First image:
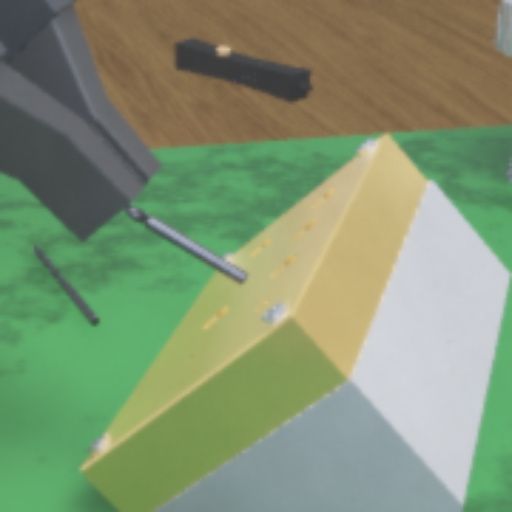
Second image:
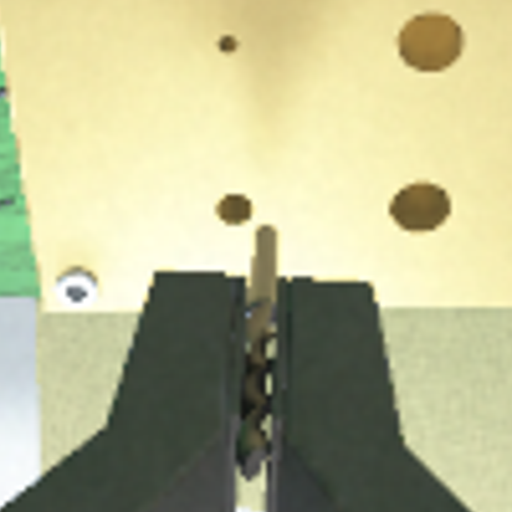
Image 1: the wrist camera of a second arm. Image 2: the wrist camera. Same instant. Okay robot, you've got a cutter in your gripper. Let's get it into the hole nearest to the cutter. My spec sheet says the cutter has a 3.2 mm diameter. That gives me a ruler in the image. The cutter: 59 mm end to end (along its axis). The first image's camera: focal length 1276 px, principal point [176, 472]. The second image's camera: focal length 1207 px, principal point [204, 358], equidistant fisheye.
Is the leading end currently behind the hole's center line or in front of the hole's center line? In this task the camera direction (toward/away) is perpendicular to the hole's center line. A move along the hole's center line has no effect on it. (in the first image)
behind
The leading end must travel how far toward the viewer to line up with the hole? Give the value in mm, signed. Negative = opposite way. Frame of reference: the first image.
+3.9
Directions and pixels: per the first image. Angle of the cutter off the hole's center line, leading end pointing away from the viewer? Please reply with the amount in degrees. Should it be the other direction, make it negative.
-8
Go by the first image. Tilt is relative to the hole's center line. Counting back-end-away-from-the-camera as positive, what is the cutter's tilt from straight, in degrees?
8 degrees
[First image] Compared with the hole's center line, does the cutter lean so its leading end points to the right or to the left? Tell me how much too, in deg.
17° right
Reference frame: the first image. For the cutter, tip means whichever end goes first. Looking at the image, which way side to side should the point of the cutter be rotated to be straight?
Left
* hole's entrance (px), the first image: [260, 305]
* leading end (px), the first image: [245, 279]
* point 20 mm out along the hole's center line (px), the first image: [203, 241]
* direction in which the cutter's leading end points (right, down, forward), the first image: [0.86, 0.51, 0.04]
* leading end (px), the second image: [266, 235]
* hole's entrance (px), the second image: [234, 209]
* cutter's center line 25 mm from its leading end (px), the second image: [262, 309]
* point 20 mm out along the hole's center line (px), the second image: [231, 310]
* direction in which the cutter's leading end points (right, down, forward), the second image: [0.06, -0.40, 0.91]
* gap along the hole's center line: 6.3 mm
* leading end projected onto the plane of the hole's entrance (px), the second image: [266, 206]
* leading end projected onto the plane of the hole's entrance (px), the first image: [263, 299]
